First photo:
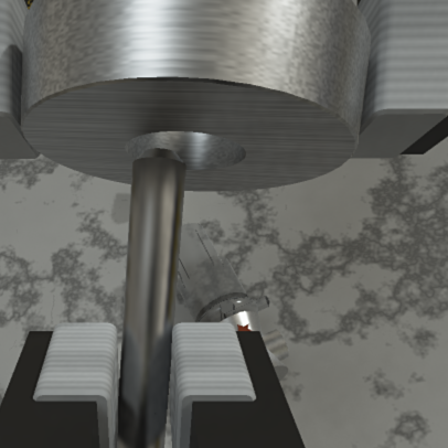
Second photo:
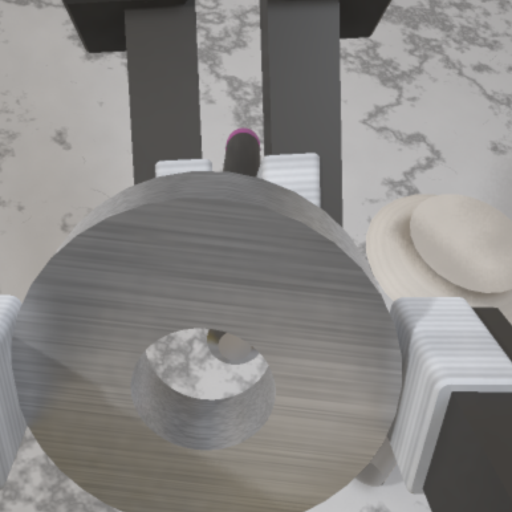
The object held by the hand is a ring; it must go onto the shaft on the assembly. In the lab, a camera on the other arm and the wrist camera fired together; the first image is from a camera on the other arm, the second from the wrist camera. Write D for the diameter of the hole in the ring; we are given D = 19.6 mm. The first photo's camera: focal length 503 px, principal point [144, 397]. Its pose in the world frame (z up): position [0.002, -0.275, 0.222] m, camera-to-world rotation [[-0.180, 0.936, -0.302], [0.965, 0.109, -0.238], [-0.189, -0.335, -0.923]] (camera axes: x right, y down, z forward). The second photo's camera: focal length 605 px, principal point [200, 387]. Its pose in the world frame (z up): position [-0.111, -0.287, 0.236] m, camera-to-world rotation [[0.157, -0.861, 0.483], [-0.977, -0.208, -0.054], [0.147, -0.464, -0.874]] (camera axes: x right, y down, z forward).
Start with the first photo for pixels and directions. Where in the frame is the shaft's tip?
[160, 153]

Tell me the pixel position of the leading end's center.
[185, 152]

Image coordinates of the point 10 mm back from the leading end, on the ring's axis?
[190, 86]

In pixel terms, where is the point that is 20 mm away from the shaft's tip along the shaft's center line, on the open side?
[169, 16]

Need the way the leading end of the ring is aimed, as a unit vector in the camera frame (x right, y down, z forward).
[-0.07, 0.98, 0.17]

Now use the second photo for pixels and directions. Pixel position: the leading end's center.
[208, 346]

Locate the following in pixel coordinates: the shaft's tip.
[234, 346]

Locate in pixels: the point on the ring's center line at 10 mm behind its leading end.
[204, 381]

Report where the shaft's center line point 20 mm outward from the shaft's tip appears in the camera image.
[231, 422]

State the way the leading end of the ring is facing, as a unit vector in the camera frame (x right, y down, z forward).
[0.07, -0.54, 0.84]

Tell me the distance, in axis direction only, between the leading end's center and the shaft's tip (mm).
0.3

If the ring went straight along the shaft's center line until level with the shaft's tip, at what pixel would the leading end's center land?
[208, 345]

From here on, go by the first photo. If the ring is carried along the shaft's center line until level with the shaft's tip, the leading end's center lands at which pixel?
[185, 154]

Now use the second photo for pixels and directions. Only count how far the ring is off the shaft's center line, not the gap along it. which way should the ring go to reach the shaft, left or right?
right

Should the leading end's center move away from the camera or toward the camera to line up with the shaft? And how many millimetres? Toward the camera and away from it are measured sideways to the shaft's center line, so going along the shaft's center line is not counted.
0.3 mm toward
